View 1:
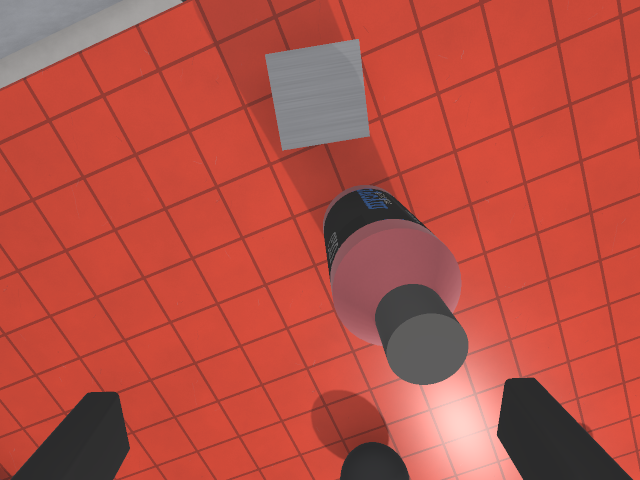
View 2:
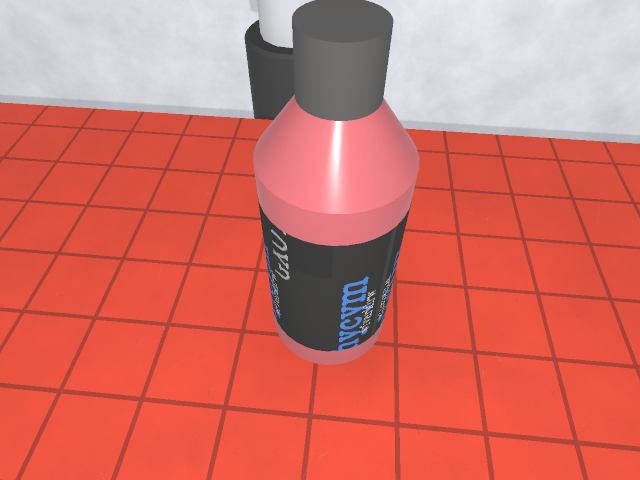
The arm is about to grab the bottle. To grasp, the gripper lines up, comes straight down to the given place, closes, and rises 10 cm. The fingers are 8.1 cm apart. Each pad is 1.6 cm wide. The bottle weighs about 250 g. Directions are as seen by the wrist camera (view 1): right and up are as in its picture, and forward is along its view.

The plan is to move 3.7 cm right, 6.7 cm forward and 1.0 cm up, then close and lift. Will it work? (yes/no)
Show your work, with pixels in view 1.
Open fingertips: (308, 315) and (515, 309)
Their height above the table: 13.7 cm
Way in: clear.
The fingers overlap it by 2.1 cm from their tips.
Width at the pads: 2.7 cm
Once gripped, the pads press on it head-on.
Weight: about 250 g
Center of mass: (379, 256), 0.3 cm horizontally from the middle of where it's gripped
The pads can hold that.
Answer: yes
